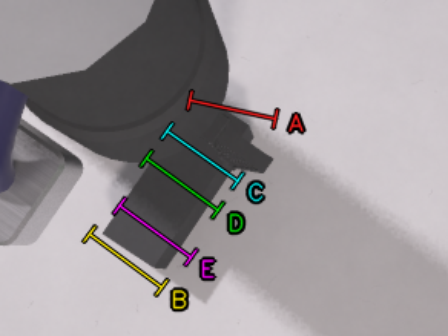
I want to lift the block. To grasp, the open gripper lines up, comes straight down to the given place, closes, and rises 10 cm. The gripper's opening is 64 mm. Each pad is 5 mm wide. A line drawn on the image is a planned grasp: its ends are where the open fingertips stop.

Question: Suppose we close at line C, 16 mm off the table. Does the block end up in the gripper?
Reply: Yes.
